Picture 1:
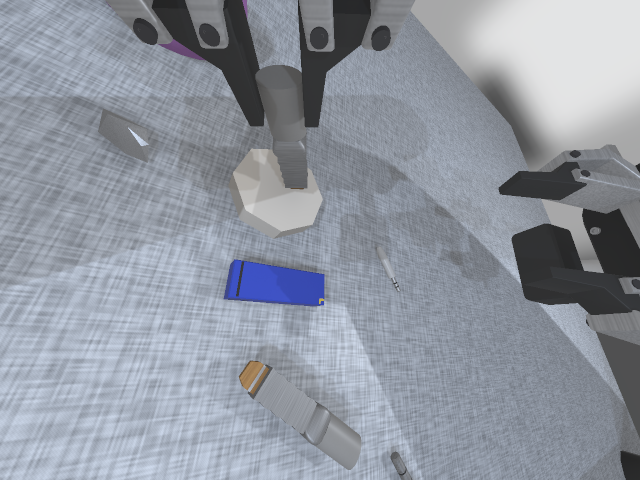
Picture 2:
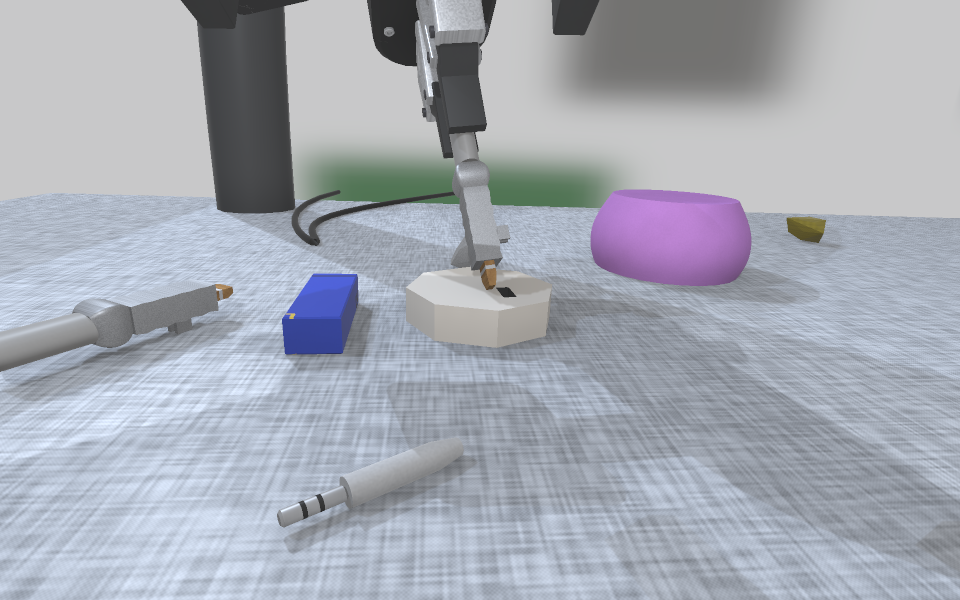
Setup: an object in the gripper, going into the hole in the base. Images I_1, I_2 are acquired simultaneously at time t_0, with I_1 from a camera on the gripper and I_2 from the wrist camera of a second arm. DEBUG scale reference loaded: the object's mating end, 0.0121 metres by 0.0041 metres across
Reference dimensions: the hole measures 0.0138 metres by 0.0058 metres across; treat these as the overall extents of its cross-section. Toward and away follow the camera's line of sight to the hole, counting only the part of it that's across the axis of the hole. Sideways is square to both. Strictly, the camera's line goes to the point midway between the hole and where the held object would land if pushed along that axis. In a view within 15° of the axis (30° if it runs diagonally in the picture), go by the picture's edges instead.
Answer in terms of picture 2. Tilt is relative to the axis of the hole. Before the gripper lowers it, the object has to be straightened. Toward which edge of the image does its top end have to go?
Right

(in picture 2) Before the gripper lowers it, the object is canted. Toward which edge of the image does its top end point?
Left

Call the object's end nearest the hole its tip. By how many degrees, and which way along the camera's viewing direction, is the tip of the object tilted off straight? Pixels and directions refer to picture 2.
28.1° toward the camera

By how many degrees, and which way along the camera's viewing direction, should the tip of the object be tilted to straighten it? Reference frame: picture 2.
28.1° away from the camera

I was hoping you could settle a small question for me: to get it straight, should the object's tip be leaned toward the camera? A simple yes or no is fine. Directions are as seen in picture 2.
No

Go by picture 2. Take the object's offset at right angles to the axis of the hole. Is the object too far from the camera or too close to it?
Too close to the camera, by 2.1 mm.

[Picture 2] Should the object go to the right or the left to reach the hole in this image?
The right

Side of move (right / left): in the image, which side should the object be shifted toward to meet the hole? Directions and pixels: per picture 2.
Right

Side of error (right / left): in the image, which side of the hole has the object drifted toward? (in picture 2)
Left
